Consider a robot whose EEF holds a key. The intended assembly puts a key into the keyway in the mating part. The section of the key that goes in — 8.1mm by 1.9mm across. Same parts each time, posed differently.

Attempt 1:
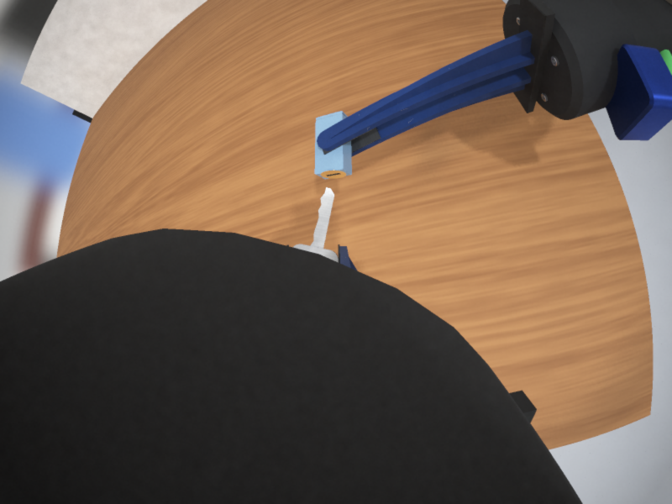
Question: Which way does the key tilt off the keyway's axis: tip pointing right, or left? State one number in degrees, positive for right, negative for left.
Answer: 12.1
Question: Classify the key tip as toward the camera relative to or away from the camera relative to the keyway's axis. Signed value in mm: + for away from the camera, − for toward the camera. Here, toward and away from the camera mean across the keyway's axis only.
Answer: 1.2
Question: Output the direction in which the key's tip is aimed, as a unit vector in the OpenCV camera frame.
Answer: [0.20, -0.98, -0.09]

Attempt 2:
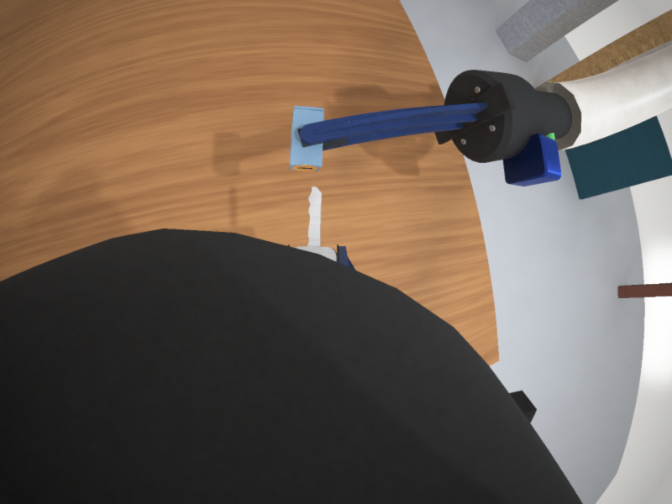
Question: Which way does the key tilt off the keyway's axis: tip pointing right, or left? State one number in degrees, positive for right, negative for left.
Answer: 0.0
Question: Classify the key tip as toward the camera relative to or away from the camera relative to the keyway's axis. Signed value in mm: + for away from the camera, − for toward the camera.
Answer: 0.4
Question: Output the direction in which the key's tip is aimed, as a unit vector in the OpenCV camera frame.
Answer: [0.02, -1.00, -0.05]

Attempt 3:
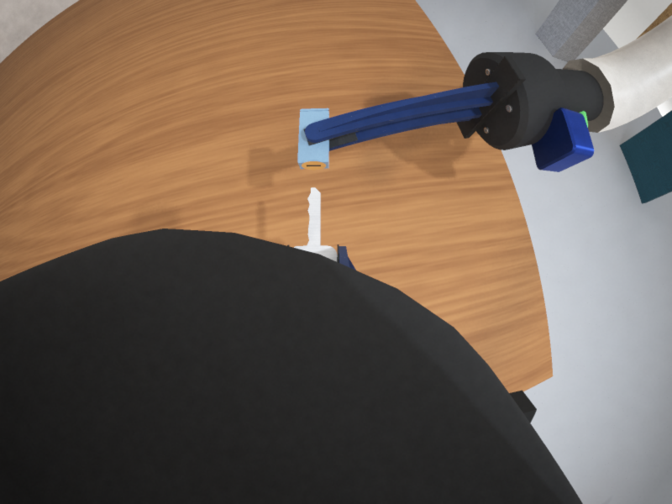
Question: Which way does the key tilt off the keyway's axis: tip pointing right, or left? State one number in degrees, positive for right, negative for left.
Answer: 0.0
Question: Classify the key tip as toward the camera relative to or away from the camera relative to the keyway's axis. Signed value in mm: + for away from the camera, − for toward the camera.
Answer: 0.0
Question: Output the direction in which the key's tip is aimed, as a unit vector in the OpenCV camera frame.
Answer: [-0.01, -1.00, 0.04]

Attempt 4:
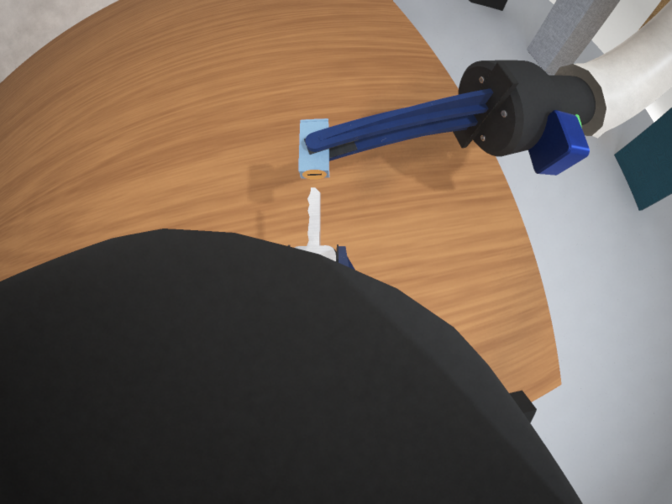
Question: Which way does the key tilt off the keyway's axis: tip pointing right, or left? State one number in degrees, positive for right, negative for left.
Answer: 0.7
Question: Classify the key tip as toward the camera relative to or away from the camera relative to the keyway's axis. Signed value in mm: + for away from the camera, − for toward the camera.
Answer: -1.6
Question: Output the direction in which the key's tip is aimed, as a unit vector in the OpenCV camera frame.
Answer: [-0.01, -1.00, 0.04]

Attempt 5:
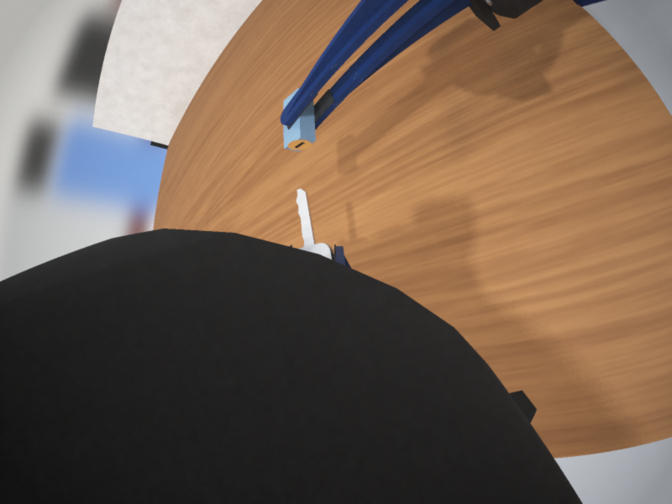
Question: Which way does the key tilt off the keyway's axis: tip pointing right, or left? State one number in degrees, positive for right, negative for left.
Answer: -5.7
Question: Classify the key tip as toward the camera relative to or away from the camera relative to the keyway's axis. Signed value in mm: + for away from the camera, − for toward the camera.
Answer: 0.6
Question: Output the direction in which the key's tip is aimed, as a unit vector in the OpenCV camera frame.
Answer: [-0.18, -0.98, 0.05]

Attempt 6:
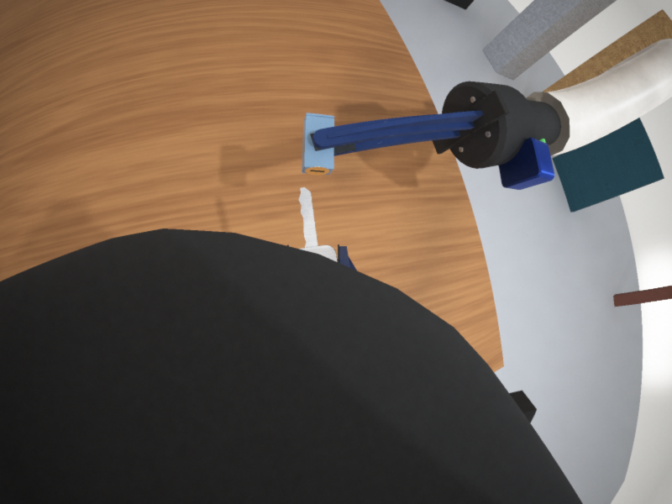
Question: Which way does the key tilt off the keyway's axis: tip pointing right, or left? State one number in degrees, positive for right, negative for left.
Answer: -8.2
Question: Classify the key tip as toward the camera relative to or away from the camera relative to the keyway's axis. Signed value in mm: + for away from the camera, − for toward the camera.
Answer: -7.6
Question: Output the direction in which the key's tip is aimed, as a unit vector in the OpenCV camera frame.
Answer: [-0.13, -0.99, -0.10]
